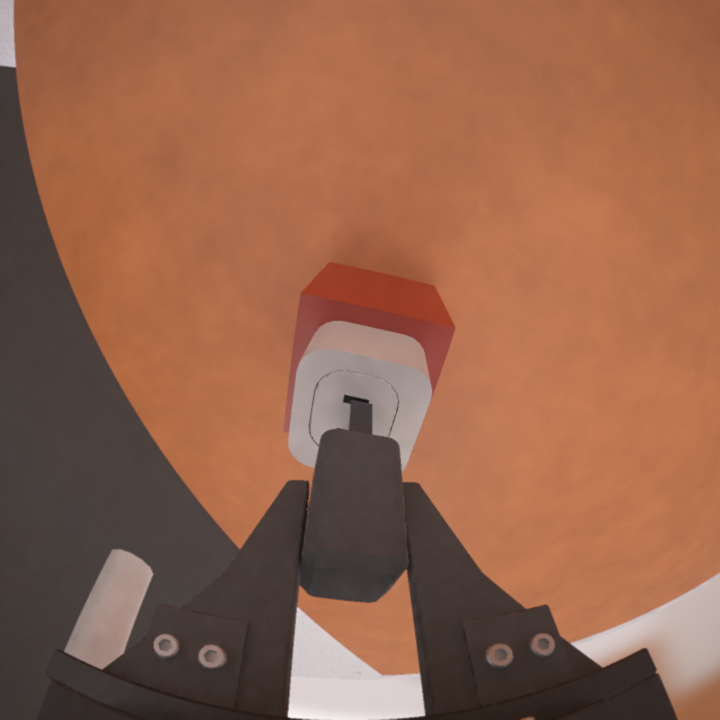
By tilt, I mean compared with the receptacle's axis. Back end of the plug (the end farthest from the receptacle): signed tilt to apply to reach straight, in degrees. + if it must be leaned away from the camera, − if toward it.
-5.0°

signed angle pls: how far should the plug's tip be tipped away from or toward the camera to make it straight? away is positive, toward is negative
+5.0°

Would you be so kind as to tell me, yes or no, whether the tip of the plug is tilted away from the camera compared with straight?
No

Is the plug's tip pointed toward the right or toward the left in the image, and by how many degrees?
Toward the left, 3.9°

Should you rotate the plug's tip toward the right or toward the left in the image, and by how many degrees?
Toward the right, 3.9°

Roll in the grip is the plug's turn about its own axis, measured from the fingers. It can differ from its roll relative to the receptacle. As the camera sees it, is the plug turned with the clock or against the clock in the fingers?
with

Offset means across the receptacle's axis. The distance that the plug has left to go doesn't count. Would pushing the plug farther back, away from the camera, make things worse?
No

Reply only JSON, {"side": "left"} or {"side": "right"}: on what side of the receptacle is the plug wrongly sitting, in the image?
{"side": "right"}

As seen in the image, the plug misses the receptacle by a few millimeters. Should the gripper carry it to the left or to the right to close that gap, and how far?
To the left, 1.5 mm
